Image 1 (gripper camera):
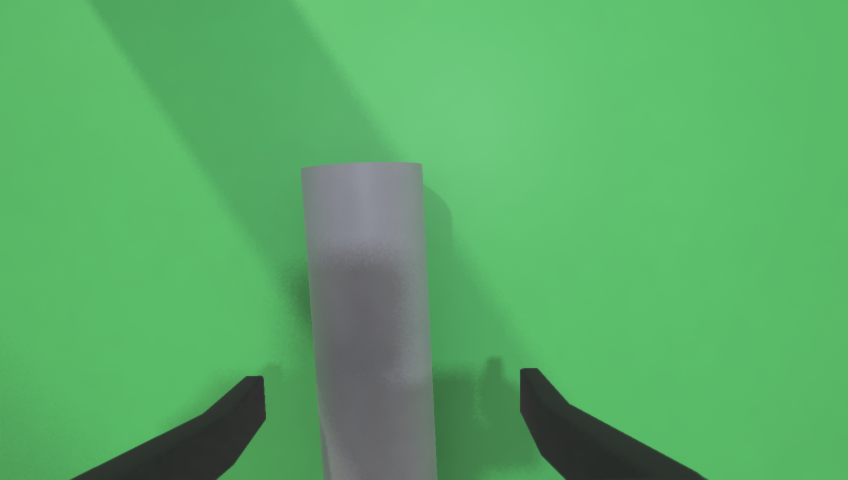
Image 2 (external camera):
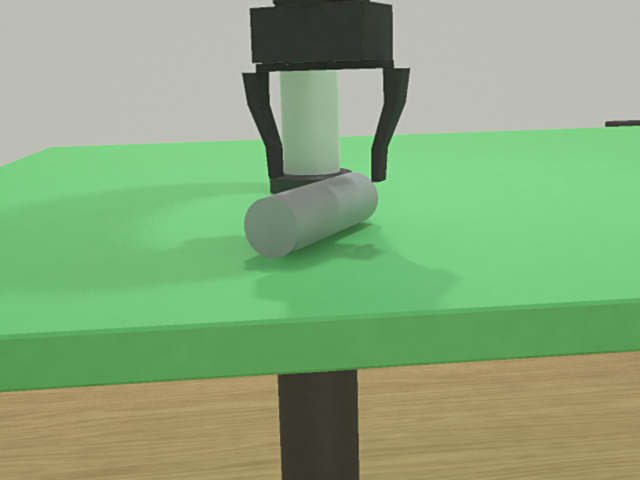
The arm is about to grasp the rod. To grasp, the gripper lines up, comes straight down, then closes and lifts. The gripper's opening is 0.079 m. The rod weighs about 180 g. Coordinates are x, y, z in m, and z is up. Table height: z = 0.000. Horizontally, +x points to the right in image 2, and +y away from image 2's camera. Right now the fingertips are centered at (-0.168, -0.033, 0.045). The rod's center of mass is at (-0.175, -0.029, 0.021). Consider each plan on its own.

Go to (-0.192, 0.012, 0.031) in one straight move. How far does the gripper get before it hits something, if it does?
About 0.041 m

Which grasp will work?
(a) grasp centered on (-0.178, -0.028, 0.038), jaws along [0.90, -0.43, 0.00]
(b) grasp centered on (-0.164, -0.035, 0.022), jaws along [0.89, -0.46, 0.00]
(b)

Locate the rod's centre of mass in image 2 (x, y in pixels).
(317, 211)

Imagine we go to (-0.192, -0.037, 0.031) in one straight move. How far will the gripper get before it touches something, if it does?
All the way

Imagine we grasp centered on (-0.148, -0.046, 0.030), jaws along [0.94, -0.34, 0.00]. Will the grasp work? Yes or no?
No

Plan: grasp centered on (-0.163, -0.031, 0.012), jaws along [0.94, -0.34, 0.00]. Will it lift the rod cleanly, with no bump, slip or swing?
Yes.

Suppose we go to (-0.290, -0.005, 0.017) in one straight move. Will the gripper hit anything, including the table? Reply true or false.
true

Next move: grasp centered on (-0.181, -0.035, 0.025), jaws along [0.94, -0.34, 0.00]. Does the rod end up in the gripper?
Yes

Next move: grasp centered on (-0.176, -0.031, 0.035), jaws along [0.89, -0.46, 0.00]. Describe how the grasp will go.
It slips out of the fingers as they lift.

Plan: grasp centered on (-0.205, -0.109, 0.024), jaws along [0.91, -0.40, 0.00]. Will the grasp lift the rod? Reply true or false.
false

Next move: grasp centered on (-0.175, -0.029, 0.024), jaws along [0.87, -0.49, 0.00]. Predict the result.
It's held firmly, and lifts cleanly.

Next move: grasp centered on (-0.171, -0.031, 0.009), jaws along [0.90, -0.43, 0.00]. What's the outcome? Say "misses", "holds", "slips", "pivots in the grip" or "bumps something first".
holds
